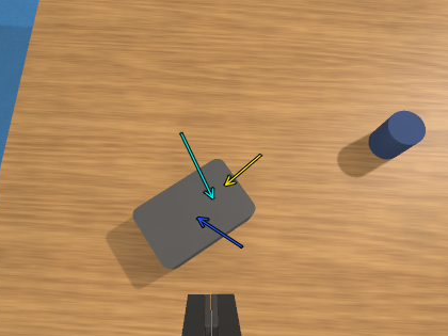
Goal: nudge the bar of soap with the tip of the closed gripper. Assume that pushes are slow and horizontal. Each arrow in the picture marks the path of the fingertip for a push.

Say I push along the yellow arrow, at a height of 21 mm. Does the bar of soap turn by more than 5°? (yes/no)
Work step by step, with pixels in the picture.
The push goes from (260, 155) to (225, 184).
In the picture, it goes mostly left.
The center of mass is at (195, 214).
The push's line passes through the center of mass.
Pushing left, through the center of mass, slides it with almost no turn.
Answer: no
